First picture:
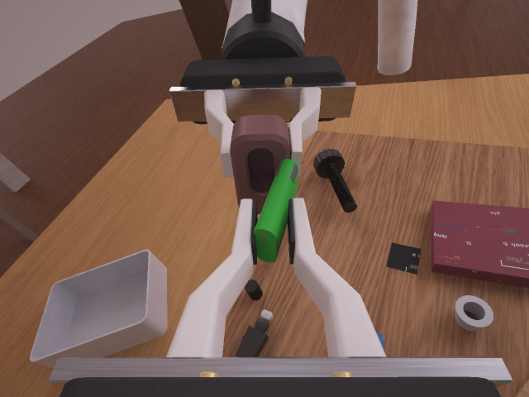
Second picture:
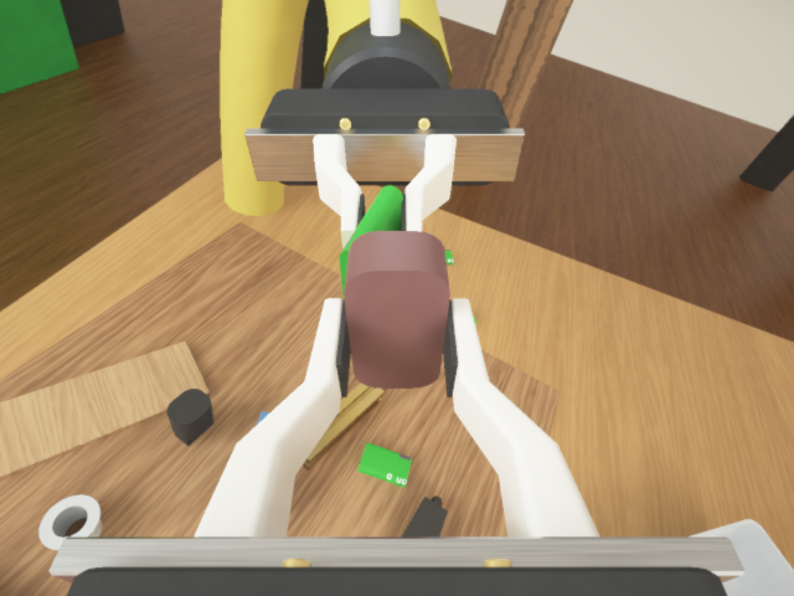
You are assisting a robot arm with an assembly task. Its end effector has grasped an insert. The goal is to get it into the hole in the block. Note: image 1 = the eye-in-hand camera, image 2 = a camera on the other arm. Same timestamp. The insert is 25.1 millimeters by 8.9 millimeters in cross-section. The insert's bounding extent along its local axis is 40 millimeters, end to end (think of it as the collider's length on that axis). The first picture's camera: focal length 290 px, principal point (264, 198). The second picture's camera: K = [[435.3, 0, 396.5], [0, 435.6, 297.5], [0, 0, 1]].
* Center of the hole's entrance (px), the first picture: (261, 173)
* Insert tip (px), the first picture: (288, 178)
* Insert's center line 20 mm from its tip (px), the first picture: (278, 210)
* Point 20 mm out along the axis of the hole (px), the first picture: (260, 204)
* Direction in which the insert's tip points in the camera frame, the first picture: [0.29, -0.74, 0.61]
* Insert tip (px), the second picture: (354, 282)
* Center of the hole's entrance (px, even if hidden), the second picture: (396, 282)
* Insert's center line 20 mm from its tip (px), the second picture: (374, 245)
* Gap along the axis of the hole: 1.9 mm
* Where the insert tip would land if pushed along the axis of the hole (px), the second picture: (354, 286)
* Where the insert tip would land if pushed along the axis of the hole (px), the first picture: (288, 175)
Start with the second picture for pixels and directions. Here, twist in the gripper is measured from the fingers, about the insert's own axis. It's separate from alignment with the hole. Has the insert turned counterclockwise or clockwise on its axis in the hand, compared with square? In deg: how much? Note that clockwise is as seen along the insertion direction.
0°
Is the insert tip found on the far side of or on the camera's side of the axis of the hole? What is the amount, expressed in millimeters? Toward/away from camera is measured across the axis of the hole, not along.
2.8 mm to the far side
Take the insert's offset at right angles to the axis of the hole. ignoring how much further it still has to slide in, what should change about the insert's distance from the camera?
make it closer
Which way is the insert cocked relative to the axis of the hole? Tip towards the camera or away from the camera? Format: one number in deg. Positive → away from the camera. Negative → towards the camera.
-2
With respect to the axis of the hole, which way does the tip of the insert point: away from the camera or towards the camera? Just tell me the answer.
Towards
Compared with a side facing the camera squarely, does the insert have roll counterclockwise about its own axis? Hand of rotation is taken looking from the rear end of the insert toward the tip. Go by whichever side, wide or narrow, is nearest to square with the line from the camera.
No
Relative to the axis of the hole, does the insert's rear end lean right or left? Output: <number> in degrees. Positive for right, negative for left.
17
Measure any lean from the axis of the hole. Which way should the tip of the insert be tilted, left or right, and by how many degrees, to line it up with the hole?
Right, 17 degrees
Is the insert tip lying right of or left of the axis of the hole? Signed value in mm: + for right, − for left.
-13.0
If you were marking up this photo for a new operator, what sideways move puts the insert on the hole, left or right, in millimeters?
Right, 13.0 mm
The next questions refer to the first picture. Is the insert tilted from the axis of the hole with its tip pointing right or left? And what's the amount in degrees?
17° right
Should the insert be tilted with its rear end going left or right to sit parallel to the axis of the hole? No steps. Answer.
Right
